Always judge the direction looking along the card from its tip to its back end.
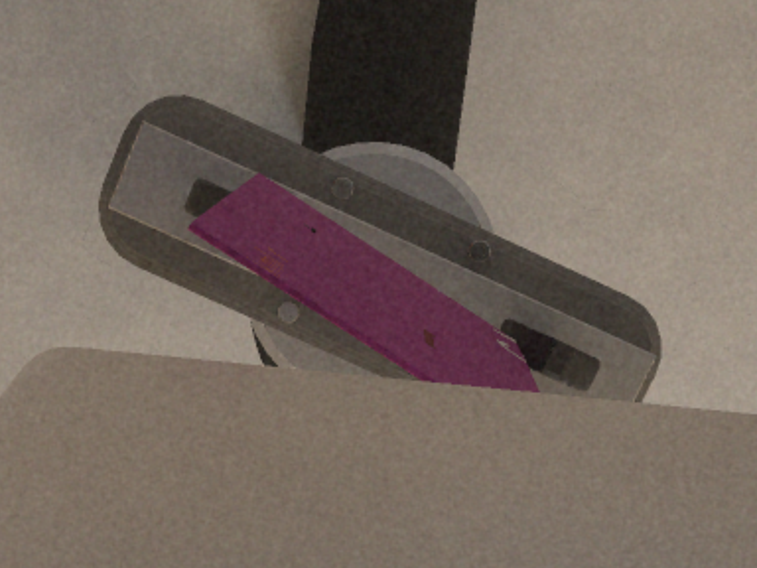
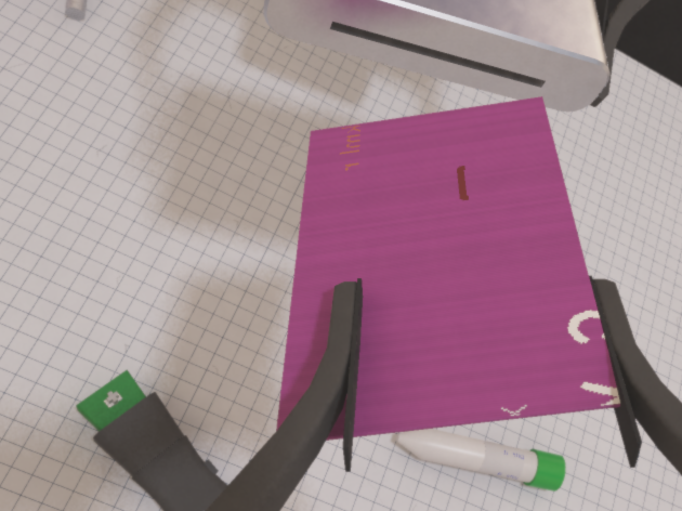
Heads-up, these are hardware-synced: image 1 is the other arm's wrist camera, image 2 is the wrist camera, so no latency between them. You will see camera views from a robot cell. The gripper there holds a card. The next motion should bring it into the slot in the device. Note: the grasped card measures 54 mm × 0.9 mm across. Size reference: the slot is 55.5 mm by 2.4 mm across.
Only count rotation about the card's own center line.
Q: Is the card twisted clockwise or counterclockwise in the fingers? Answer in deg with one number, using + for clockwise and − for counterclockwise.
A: +8
